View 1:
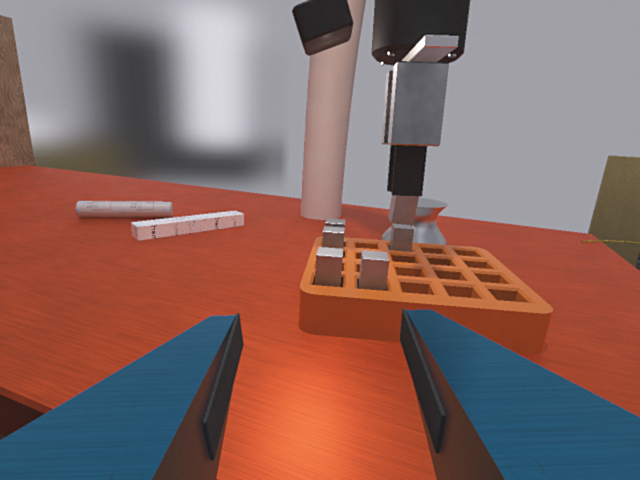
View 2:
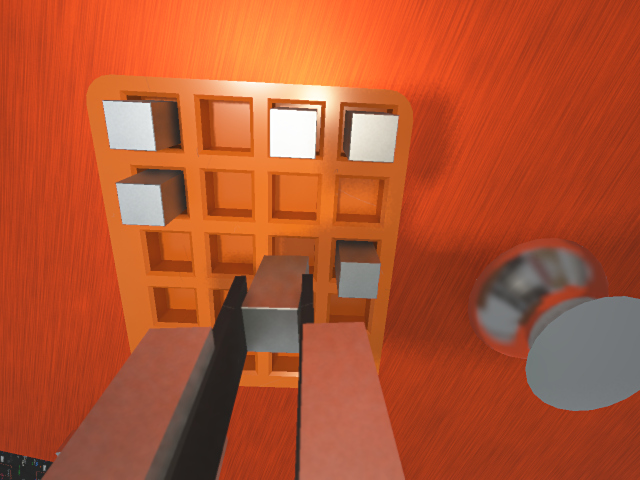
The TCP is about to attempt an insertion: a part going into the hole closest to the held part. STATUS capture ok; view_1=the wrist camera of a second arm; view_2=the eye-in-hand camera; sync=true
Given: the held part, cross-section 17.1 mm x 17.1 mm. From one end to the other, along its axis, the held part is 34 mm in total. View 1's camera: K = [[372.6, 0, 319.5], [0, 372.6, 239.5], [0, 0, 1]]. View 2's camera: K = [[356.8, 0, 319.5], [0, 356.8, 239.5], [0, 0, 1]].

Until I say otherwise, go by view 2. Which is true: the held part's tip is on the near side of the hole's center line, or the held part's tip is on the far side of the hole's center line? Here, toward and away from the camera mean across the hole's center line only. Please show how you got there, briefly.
View 2: tip at (287, 274), hole at (293, 259)
View 1: tip at (400, 221), hole at (404, 257)
Let g be the gap along the axis, d the offset away from view 2's camera, and s the offset to the right in view 2
s ≈ -1.3 mm
In view 2 it looks 6.3 mm out along the axis: 0.42 g + 0.91 d + 0.01 s = 6.3
In view 1 it looks 28.5 mm out along the axis: 0.95 g + 0.01 d + 0.31 s = 28.5
Solving: g = 30.5 mm, d = -7.1 mm
=> Near side

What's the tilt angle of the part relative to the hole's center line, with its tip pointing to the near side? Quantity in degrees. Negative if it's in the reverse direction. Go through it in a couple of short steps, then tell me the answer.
If it were straight, the part would be seen about 27° from end-on
It's seen about 32° from end-on
Its tail end leans 32 - 27 = 5° to the far side, so its tip points to the near side
=> 5

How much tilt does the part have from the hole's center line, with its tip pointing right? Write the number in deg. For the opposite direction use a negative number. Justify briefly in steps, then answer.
Tip at (287, 274)
30 mm back along its center line: (273, 322)
If it were straight, that would be at (280, 318)
The difference has a component of 5.5 px left
At about 3.18 px/mm, that's 5.5 / 3.18 = 1.7 mm
Its tail end leans asin(1.7 / 30) = 3° that way, so its tip points right
=> 3

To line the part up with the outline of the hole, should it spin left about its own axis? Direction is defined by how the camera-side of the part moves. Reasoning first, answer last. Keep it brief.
Across its tip, its midline runs from (266, 274) to (309, 274)
Matched to the hole, that would run from (265, 272) to (309, 276)
So it's rolled about 4° left
=> No
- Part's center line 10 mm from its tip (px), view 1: (402, 209)
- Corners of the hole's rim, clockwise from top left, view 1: (391, 253), (415, 254), (419, 262), (393, 260)
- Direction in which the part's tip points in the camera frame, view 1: [-0.11, 0.93, 0.35]
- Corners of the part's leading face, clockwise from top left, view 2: (264, 254), (308, 255), (309, 293), (267, 292)
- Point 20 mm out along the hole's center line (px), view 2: (290, 278)
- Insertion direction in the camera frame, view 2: [-0.01, -0.37, 0.93]
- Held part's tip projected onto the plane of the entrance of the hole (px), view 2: (292, 245)
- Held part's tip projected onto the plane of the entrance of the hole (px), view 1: (395, 257)
